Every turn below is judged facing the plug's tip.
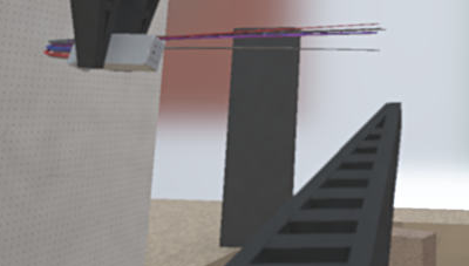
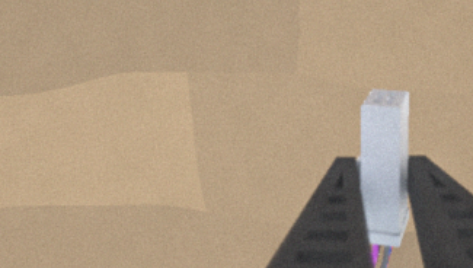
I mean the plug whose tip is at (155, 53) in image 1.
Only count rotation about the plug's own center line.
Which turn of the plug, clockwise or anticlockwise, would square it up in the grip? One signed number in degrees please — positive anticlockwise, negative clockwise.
16
